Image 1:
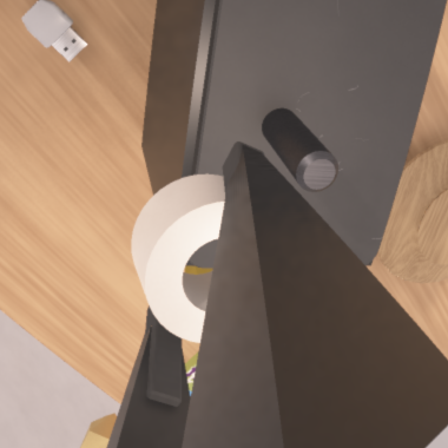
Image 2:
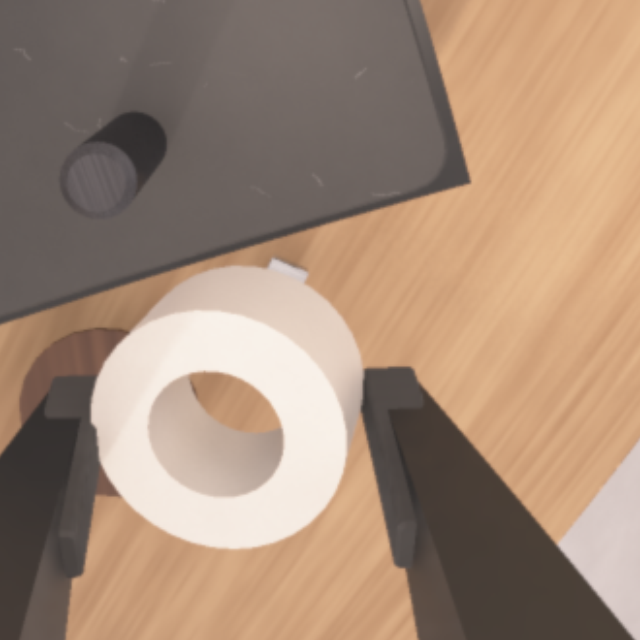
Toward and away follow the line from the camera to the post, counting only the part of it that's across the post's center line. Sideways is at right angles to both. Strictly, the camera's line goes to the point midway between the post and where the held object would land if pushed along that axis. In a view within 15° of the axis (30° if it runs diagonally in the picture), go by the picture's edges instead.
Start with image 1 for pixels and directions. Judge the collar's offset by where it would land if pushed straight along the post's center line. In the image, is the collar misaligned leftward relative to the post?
Yes

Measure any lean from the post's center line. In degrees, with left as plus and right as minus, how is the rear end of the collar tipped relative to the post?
-8°

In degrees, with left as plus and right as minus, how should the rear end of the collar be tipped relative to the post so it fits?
+8°

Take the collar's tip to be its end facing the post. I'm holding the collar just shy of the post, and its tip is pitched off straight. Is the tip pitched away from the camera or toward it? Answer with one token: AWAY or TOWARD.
AWAY
